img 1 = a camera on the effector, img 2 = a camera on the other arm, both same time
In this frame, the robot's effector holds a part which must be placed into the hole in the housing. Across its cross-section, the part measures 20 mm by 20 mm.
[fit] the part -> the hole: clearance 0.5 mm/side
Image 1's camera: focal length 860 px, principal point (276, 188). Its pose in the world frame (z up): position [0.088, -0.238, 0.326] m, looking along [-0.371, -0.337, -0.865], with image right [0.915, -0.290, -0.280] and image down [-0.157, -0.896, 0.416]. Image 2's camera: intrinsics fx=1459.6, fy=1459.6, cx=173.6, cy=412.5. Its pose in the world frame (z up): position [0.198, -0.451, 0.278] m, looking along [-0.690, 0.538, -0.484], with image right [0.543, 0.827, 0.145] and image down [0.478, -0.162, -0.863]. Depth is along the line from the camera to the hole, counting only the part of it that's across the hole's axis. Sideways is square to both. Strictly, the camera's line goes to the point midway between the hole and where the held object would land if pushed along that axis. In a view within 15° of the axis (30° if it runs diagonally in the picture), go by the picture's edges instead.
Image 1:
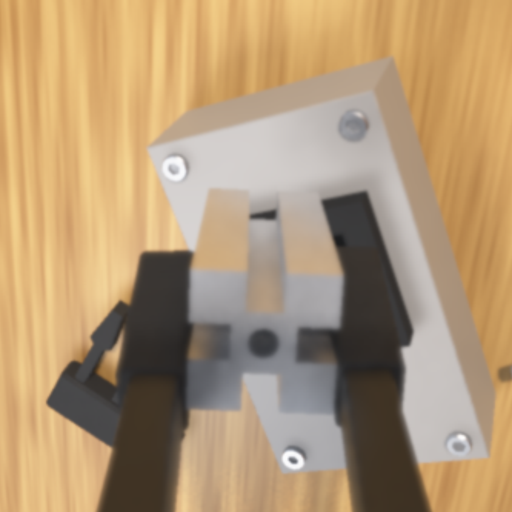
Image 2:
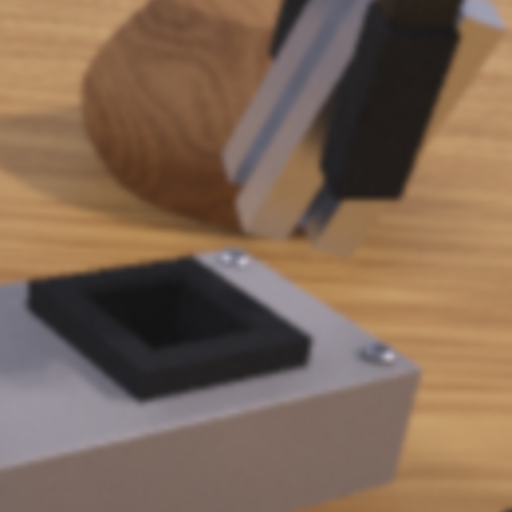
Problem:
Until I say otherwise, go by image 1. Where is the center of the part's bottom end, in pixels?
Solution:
(260, 242)
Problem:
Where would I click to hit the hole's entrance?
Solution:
(309, 289)
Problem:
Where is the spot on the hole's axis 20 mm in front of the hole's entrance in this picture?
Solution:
(283, 343)
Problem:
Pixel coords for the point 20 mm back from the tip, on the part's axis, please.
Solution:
(261, 278)
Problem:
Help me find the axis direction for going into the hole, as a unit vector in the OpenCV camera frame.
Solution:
[0.28, -0.42, 0.87]
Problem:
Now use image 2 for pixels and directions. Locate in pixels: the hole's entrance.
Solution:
(170, 308)
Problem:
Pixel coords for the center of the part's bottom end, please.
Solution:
(285, 206)
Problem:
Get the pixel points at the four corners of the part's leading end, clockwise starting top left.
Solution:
(221, 154), (323, 182), (350, 259), (244, 231)
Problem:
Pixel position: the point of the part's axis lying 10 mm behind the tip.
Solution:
(314, 160)
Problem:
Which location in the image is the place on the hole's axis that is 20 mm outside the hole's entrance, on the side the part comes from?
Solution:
(188, 195)
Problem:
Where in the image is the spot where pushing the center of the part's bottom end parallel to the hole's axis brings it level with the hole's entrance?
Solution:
(267, 295)
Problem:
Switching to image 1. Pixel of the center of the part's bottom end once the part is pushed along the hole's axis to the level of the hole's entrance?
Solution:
(285, 204)
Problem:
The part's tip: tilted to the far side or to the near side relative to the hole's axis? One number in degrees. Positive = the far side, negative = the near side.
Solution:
19
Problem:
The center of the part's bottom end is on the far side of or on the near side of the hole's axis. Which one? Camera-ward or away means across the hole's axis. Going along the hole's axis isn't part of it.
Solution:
Near side
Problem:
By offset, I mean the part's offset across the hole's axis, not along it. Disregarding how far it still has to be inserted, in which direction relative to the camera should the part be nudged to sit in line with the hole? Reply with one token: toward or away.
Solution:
away
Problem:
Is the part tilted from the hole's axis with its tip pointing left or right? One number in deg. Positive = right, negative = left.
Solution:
-11
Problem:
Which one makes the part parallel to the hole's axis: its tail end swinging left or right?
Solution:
Left
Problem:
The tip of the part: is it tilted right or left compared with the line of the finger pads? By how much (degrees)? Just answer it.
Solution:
0 degrees
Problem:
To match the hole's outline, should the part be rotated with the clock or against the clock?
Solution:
against
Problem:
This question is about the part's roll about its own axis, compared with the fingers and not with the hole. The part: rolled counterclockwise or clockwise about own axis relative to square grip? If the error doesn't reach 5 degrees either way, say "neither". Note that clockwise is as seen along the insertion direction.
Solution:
neither
